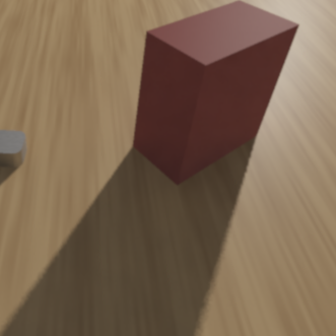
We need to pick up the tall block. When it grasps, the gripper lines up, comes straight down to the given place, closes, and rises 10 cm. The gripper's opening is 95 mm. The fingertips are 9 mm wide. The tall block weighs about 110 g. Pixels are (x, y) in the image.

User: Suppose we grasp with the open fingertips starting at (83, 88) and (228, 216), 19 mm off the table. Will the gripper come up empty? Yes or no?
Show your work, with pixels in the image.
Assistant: Way in: clear.
Between the pads: nothing. They close 3 mm to the side of it.
Answer: Yes
